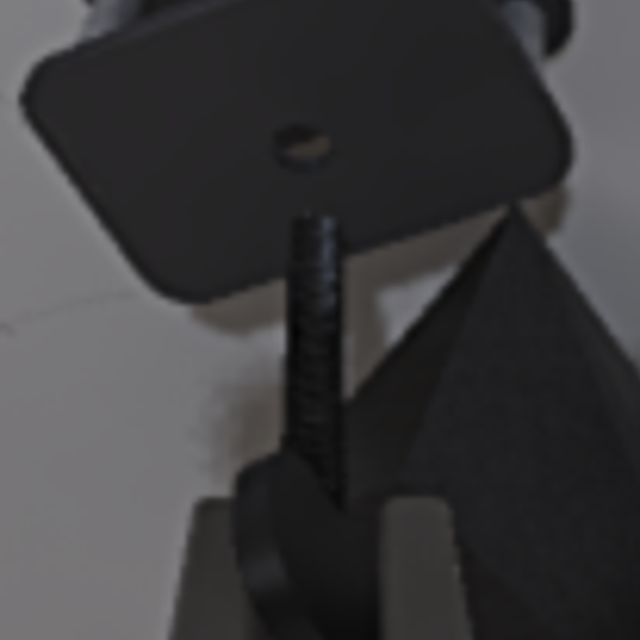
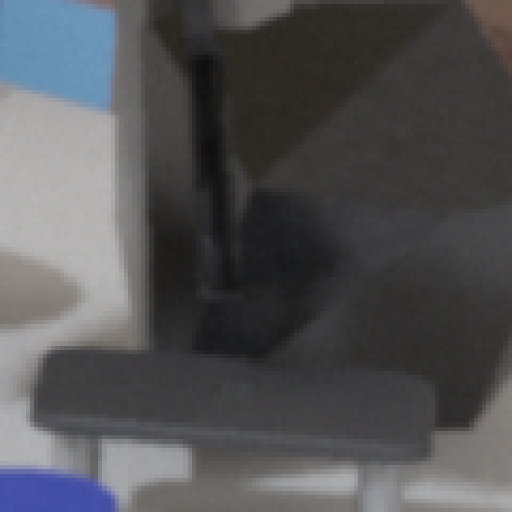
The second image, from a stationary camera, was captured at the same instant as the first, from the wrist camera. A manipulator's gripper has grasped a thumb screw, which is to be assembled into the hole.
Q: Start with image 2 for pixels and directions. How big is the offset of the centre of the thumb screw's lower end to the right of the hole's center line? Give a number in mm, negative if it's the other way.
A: -2.8
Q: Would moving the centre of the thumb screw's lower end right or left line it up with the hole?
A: right
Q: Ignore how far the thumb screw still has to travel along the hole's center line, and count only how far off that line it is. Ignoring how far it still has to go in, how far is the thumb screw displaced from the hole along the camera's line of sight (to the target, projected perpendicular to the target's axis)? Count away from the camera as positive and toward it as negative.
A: +1.1 mm
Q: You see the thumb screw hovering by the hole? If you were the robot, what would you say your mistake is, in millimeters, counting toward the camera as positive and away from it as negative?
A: -1.1 mm
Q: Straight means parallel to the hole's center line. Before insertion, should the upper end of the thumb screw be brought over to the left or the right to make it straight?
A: right
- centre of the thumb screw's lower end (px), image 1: (315, 233)
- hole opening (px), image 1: (300, 149)
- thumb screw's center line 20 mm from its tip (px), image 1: (313, 404)
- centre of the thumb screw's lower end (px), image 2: (221, 294)
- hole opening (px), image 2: (237, 389)
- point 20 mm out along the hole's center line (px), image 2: (251, 225)
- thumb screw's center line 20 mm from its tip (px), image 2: (209, 127)
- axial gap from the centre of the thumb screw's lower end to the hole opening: 11.2 mm
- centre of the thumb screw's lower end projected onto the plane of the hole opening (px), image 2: (213, 385)
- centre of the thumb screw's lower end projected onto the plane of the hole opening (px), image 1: (331, 148)
